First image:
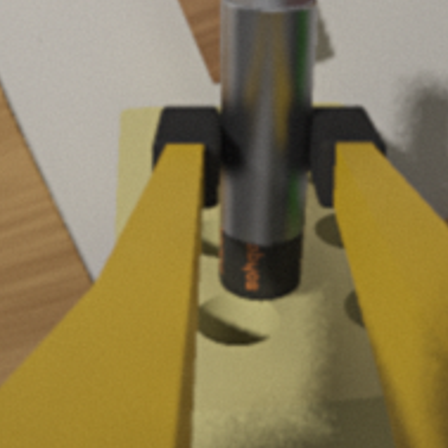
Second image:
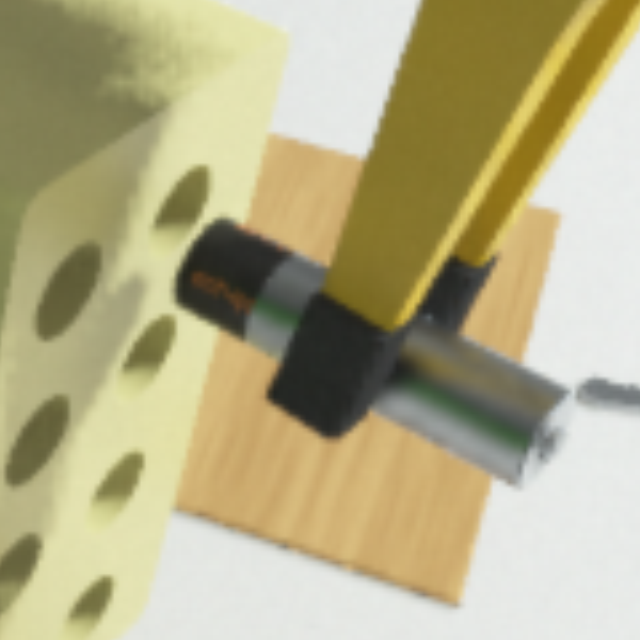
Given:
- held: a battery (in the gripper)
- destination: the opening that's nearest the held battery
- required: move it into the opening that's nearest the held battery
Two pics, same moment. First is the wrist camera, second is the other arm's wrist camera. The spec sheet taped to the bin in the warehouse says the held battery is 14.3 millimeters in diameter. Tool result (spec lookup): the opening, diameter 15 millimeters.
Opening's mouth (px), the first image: (236, 319)
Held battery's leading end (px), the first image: (259, 278)
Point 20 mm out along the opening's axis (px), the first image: (239, 222)
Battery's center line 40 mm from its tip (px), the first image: (267, 60)
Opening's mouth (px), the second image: (180, 212)
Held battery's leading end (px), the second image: (200, 261)
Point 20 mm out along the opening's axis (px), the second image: (308, 277)
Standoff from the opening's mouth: 6.5 mm
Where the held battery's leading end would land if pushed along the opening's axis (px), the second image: (160, 240)
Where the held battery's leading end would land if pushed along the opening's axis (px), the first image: (258, 307)
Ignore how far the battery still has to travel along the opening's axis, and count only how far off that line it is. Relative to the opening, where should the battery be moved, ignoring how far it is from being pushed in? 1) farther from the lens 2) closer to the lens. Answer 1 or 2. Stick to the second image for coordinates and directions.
1
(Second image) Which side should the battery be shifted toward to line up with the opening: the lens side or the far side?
the far side
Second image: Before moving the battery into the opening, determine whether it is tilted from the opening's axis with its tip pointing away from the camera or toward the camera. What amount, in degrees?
0°
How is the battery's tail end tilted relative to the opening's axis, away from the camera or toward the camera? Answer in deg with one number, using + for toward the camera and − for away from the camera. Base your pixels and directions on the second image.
0
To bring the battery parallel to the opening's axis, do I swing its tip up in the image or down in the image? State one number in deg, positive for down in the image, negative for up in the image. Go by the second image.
0
